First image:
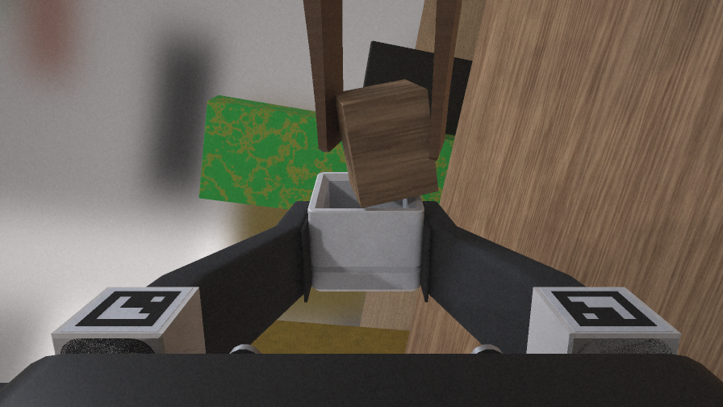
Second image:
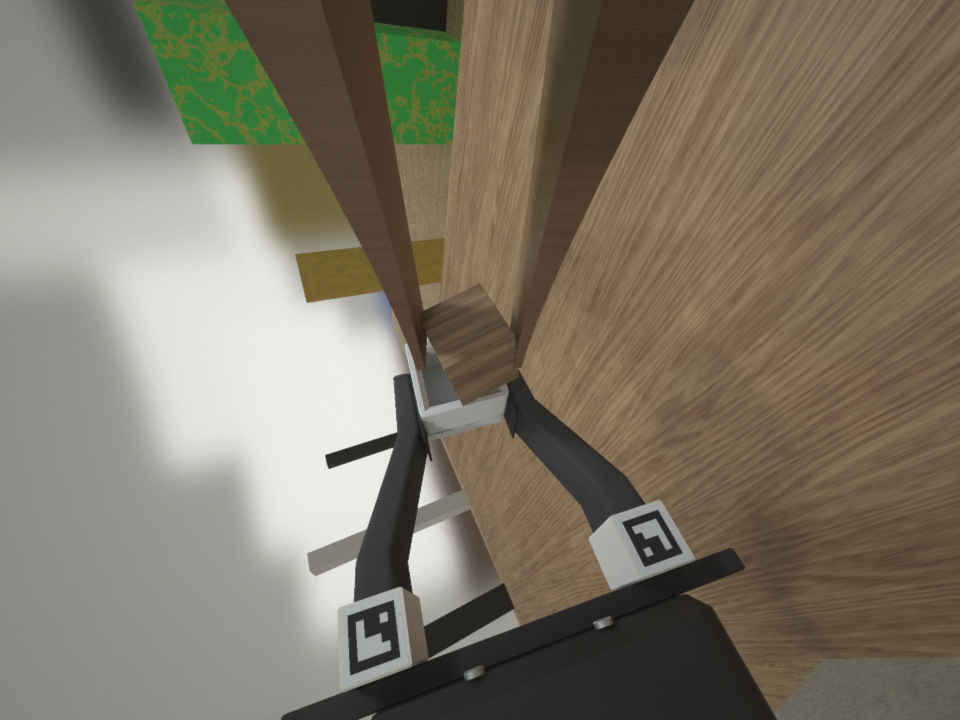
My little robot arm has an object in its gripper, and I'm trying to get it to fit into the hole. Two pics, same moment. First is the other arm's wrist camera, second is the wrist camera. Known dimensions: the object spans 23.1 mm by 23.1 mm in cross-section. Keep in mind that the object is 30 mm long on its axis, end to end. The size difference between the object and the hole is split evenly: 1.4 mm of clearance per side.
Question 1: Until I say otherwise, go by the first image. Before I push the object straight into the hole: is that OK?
Not yet. Swing the object's back end 9° to the right, pivoting on its leading end. Turn it 10° clockwise, as seen from its back end. Shift the object 8 mm to the left and 4 mm further from the camera. Then push it straight in.

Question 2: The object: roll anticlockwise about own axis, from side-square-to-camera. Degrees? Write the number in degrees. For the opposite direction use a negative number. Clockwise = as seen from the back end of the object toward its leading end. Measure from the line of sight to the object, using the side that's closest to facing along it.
10

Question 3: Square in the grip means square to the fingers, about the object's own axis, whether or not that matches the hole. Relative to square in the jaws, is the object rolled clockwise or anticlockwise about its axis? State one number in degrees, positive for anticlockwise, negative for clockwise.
25
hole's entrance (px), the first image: (366, 189)
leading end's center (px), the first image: (391, 186)
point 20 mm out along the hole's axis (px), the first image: (366, 128)
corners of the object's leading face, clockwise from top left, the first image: (349, 182), (416, 168), (438, 191), (361, 208)
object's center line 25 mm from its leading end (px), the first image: (379, 107)
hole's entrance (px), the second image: (455, 367)
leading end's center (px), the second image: (477, 367)
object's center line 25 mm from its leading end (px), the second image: (465, 332)
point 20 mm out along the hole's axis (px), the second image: (452, 338)
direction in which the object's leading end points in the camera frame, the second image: [0.14, 0.47, 0.87]
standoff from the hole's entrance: 2 mm
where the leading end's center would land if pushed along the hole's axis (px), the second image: (477, 370)
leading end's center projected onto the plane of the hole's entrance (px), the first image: (391, 193)

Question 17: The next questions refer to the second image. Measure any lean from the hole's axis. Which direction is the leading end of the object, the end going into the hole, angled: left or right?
right
